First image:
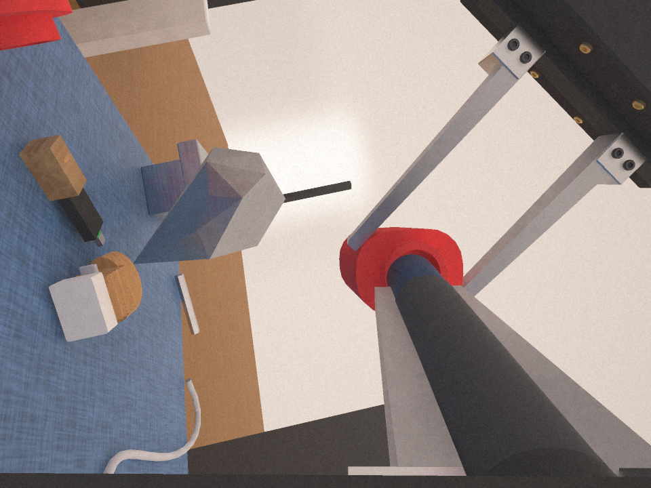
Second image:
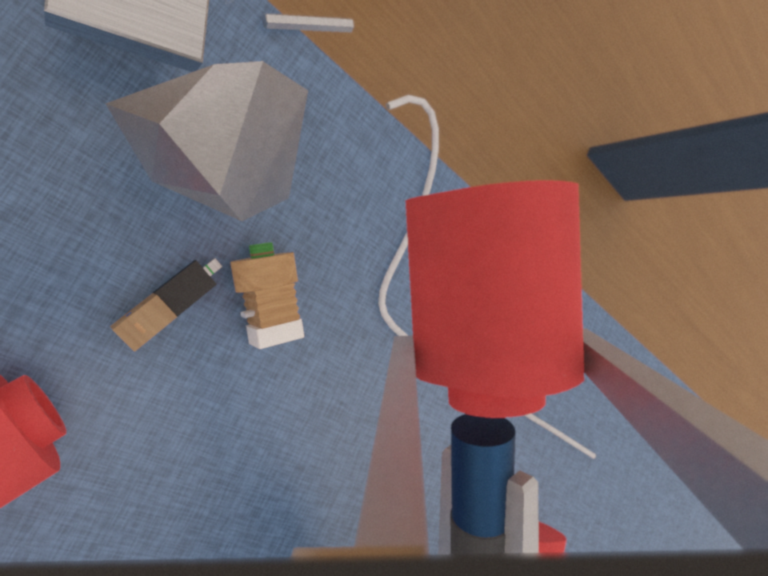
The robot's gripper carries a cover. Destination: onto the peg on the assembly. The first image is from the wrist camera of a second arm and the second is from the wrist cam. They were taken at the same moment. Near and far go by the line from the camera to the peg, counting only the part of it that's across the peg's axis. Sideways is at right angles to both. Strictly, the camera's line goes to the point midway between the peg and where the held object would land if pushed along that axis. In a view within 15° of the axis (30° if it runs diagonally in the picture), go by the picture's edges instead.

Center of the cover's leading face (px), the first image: (416, 274)
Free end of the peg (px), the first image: (411, 278)
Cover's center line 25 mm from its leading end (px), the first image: (401, 268)
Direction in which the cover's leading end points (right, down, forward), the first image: [0.10, 0.06, -0.99]
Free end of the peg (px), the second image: (482, 428)
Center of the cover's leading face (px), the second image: (496, 402)
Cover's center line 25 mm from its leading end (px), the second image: (492, 326)
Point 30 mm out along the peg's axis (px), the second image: (483, 346)
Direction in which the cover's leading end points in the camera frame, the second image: [0.06, 1.00, 0.07]
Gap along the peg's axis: 10.9 mm
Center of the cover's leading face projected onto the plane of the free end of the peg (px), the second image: (495, 431)
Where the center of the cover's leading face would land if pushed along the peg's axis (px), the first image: (420, 281)

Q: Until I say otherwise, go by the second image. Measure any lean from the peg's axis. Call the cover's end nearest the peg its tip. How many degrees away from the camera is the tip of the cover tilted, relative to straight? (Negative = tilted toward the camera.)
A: -11°

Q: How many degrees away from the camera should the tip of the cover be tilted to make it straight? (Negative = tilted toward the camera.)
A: 11°

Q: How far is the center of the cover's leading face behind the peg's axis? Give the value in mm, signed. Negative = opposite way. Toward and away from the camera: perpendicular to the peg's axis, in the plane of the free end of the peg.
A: -1.2

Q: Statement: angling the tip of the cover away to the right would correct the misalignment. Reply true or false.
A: false

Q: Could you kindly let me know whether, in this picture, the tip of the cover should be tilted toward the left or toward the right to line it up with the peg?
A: The tip should be tilted toward the left.

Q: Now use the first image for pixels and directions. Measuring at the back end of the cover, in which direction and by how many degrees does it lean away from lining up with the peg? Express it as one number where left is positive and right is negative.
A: +12°

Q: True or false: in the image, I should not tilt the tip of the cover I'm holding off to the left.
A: False

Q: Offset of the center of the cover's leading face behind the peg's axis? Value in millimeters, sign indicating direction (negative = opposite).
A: +3.3

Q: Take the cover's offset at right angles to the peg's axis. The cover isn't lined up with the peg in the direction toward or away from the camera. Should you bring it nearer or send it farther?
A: Nearer
